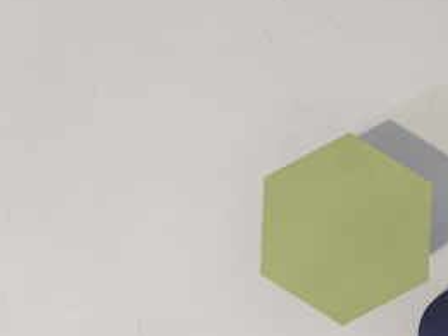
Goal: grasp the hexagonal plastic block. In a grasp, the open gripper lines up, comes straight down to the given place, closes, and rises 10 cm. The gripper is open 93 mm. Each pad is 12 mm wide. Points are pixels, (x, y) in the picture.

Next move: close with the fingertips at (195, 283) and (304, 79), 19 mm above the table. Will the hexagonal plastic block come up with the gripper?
No
